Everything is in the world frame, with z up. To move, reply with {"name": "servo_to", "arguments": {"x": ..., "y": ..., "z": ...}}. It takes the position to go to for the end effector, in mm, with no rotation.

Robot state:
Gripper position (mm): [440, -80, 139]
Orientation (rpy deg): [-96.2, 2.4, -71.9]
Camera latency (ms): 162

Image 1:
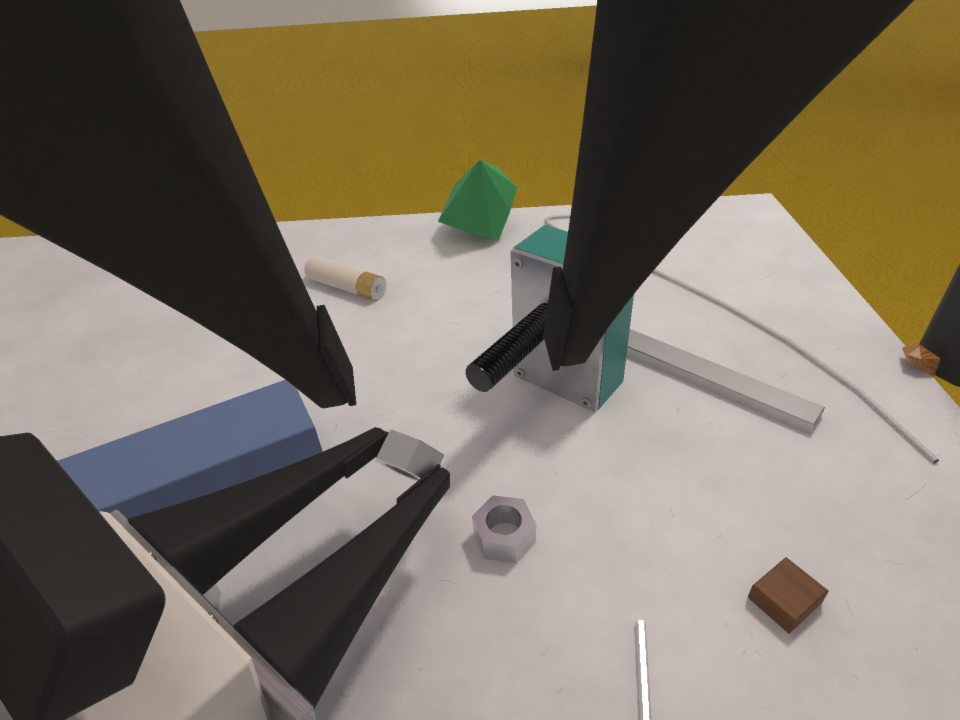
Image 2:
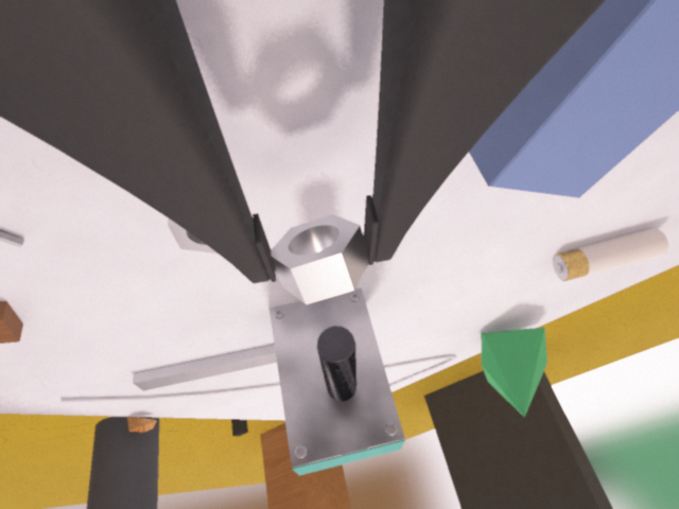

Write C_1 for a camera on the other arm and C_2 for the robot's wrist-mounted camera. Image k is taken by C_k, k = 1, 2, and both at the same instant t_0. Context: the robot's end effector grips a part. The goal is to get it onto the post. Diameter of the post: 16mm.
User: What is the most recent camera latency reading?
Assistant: 162 ms
